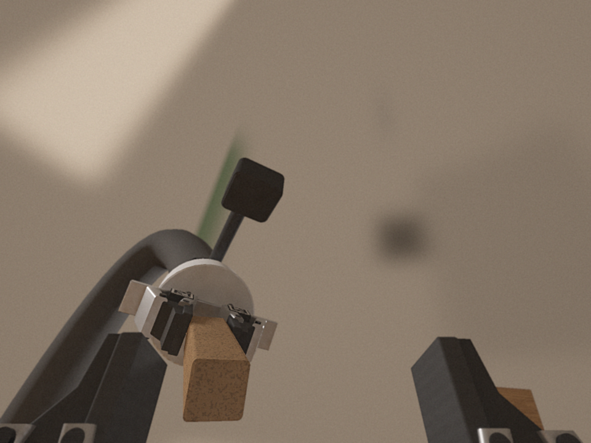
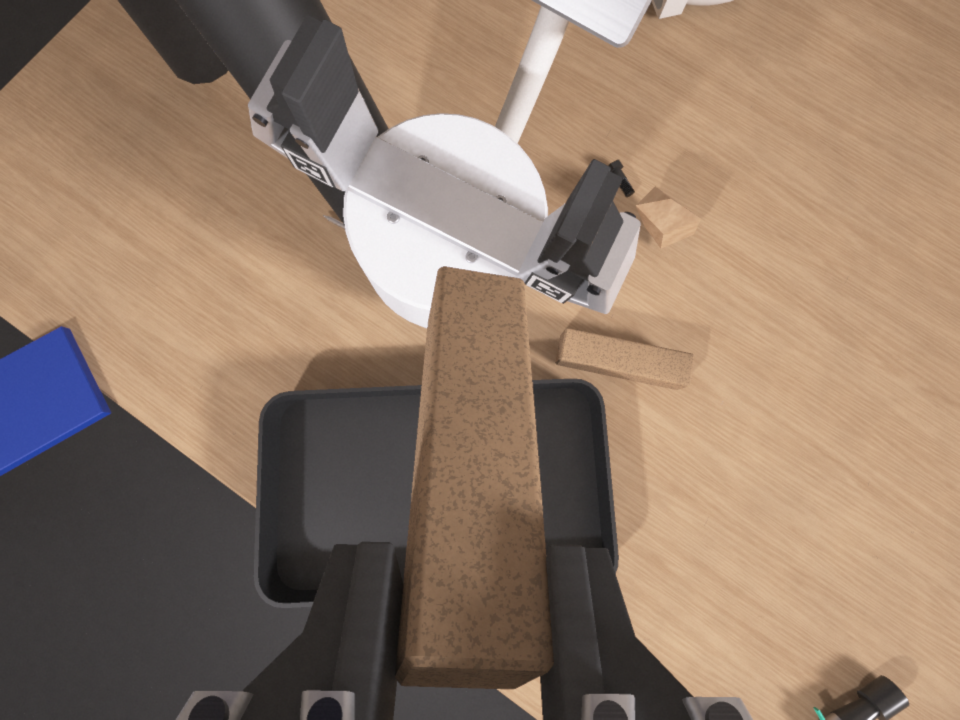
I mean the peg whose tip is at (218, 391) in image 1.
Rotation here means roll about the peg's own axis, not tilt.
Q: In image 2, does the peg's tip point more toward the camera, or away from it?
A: away

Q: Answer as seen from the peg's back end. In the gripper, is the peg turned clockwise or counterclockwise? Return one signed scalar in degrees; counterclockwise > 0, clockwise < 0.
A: -10.7

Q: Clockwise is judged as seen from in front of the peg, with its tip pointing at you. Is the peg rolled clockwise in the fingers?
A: no

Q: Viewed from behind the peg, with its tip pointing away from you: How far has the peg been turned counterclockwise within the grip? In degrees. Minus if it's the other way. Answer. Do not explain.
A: -10.7
